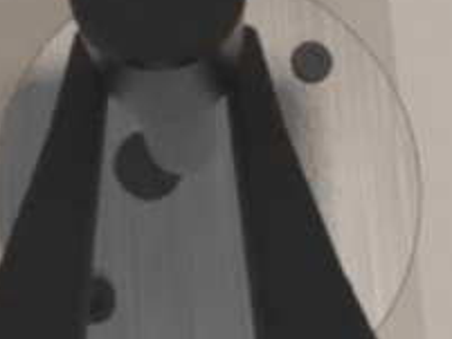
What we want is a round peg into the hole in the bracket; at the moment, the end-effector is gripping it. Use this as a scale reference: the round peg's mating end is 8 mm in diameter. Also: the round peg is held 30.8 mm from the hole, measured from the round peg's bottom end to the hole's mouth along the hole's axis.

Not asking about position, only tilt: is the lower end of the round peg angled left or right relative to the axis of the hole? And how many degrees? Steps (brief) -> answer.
Lower end at [182, 137]
50 mm back along its center line: [165, 34]
If it were straight, that would be at [188, 62]
The difference has a component of 23.2 px left
At about 13.72 px/mm, that's 23.2 / 13.72 = 1.7 mm
Its upper end leans asin(1.7 / 50) = 2° that way, so its lower end points right
=> right, 2°
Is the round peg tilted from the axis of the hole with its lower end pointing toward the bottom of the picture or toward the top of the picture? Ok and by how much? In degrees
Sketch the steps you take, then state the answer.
Lower end at [182, 137]
50 mm back along its center line: [165, 34]
If it were straight, that would be at [188, 62]
The difference has a component of 27.9 px toward the top of the picture
At about 13.75 px/mm, that's 27.9 / 13.75 = 2.0 mm
Its upper end leans asin(2.0 / 50) = 2° that way, so its lower end points toward the bottom of the picture
=> down, 2°
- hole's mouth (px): [148, 162]
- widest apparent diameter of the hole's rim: 73 px
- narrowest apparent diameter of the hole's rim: 70 px
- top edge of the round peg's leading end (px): [181, 102]
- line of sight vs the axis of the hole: 5°
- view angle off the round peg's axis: 9°
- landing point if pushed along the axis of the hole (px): [179, 162]
